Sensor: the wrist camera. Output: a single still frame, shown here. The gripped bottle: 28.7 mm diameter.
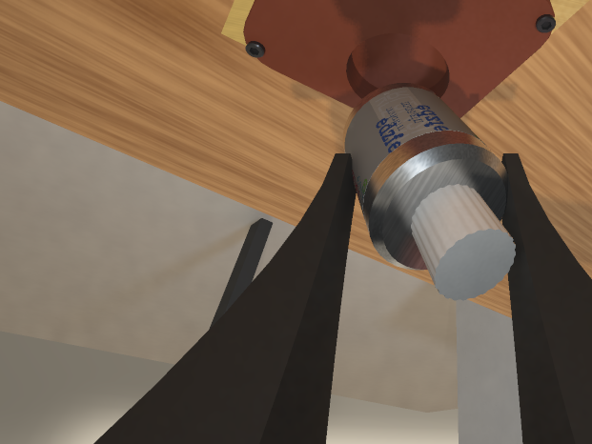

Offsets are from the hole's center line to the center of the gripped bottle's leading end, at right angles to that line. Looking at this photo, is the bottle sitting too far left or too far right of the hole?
It's sitting too far right.
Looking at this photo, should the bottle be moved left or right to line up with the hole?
It should be moved left.
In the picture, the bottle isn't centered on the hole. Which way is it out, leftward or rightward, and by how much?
Rightward, 1.6 mm
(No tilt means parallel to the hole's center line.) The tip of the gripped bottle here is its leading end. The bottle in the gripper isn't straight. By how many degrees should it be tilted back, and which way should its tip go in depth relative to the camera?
23.1°, tip toward the camera
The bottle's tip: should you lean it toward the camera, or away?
toward
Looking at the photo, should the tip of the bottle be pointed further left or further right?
It should be pointed further right.
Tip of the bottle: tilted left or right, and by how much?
Left by 18.3°
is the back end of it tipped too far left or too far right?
right
